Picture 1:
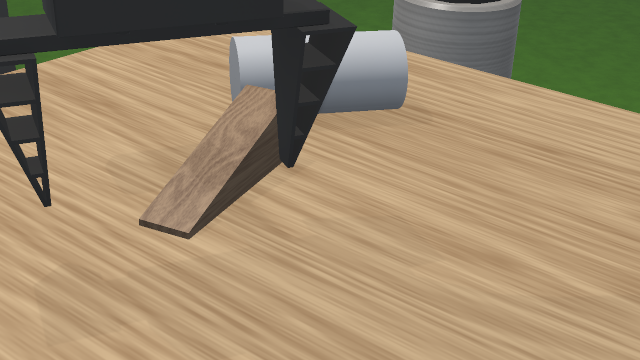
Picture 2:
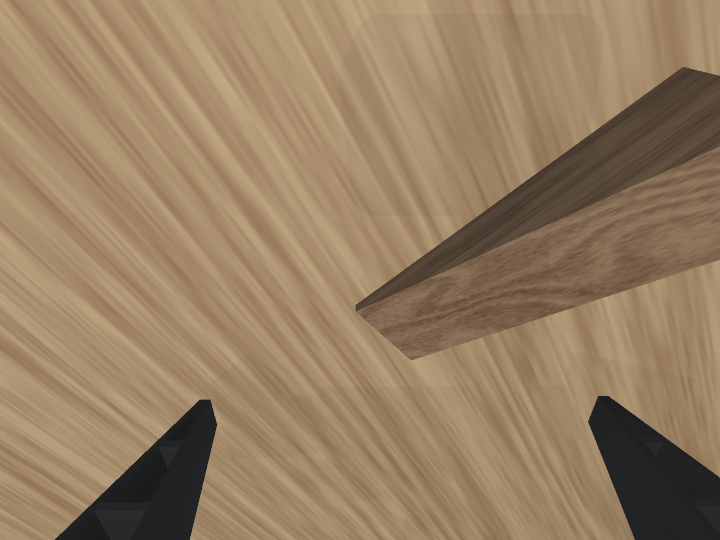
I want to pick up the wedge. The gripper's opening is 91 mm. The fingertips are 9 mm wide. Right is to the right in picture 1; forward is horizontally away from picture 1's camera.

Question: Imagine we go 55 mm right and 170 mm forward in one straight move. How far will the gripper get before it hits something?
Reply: About 98 mm
